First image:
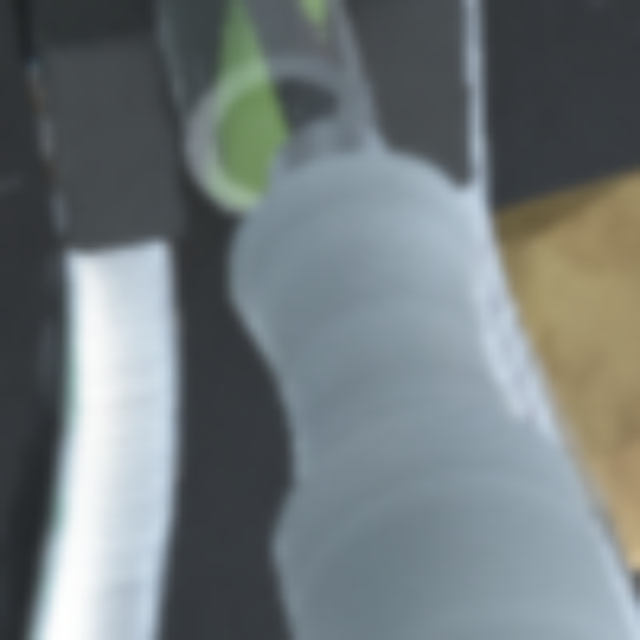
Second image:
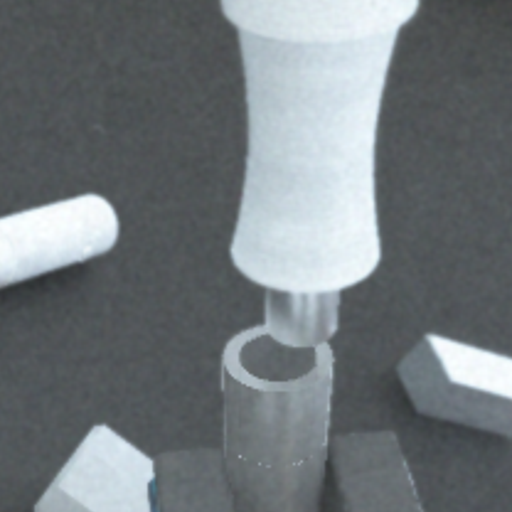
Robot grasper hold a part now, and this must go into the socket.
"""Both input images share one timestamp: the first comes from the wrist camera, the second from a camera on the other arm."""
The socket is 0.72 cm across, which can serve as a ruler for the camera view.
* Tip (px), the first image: (327, 169)
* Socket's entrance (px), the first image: (281, 137)
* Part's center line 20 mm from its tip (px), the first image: (393, 402)
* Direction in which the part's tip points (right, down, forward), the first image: [-0.11, -0.72, 0.69]
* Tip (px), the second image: (300, 327)
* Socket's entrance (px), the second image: (277, 356)
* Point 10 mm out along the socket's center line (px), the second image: (281, 266)
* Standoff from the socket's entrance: 3 mm
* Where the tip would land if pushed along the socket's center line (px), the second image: (299, 355)
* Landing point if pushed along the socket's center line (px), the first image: (318, 134)
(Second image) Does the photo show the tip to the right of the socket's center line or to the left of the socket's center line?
Right
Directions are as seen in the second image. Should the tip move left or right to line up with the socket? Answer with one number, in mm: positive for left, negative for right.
2
